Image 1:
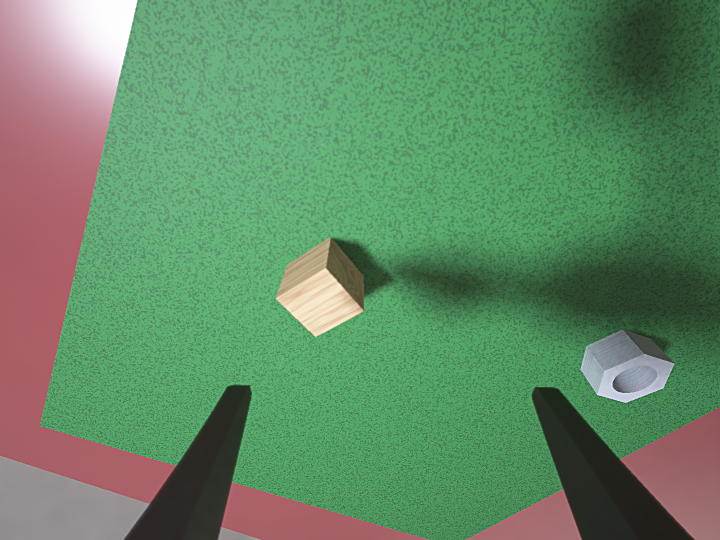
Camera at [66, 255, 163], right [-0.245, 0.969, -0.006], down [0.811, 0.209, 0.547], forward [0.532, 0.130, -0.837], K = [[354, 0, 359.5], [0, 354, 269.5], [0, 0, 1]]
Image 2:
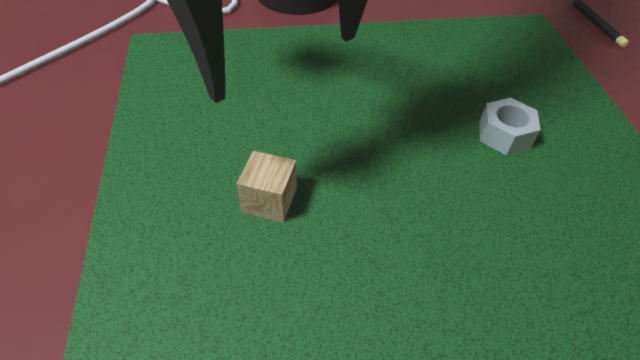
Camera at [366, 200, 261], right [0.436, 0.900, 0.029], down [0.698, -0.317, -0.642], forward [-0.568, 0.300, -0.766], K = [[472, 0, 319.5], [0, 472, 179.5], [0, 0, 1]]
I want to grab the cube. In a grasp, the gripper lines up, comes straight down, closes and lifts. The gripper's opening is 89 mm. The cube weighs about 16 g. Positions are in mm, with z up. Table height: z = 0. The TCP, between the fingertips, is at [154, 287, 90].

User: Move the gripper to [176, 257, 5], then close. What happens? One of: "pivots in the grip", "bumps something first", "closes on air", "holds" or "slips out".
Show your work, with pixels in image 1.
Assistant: Open fingertips: [232, 274] and [397, 276]
Their height above the table: 5 mm
Way in: clear.
The fingers overlap it by 25 mm from their tips.
Width at the pads: 41 mm
Once gripped, the pads press on it head-on.
Weight: about 16 g
Center of mass: [323, 286], 1 mm horizontally from the middle of where it's gripped
The pads can hold that.
Answer: holds

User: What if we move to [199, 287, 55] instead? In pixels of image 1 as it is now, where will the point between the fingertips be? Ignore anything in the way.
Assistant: [358, 388]

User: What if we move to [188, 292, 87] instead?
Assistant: [376, 442]

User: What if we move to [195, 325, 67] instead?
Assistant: [442, 418]

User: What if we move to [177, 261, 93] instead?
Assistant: [296, 428]

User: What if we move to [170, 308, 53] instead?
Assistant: [420, 350]

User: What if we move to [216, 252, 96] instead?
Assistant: [257, 488]

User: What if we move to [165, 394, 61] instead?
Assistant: [612, 390]

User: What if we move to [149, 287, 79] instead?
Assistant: [394, 351]
